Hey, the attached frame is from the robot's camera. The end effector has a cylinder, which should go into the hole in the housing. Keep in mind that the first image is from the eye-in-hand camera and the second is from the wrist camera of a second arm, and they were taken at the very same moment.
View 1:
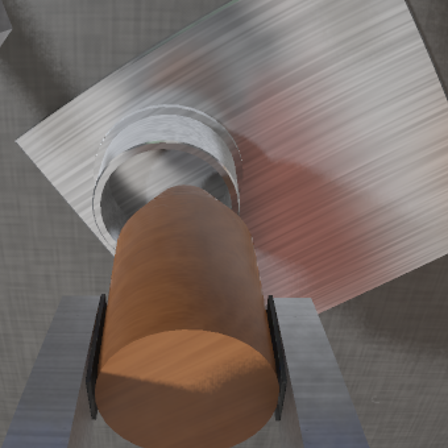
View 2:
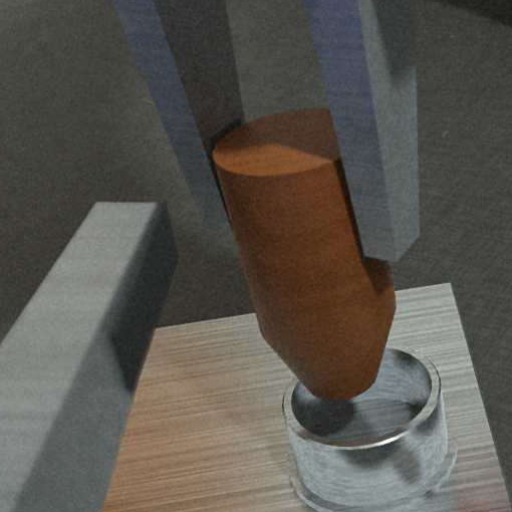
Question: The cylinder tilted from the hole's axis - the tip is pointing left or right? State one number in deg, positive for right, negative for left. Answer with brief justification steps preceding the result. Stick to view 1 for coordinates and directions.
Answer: Tip at [184, 215]
50 mm back along its center line: [186, 365]
If it were straight, that would be at [182, 366]
The difference has a component of 4.4 px right
At about 5.98 px/mm, that's 4.4 / 5.98 = 0.7 mm
Its tail end leans asin(0.7 / 50) = 1° that way, so its tip points left
Final answer: -1

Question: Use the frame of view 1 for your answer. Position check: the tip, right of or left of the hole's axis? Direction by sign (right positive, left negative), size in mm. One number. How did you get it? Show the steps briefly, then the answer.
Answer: Tip at [184, 215], hole at [165, 209]
Gap along the axis ≈ 2.9 mm
Pushed straight in, it lands at [184, 209]
Its miss has a component of 18.9 px right
Scale that way ≈ 4.2 px/mm
Offset = 18.9 / 4.2 = 4.5 mm
Final answer: 4.5
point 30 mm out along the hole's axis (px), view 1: [160, 284]
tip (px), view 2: [342, 376]
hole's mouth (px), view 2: [361, 390]
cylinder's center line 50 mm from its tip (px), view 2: [298, 176]
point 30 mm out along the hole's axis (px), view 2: [341, 278]
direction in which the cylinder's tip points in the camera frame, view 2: [0.11, 0.84, 0.52]
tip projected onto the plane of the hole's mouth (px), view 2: [344, 386]

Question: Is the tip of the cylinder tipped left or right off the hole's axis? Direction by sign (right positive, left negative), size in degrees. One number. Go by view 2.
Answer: 1

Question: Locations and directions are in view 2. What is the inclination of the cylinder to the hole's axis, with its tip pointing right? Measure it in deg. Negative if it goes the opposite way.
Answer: 1
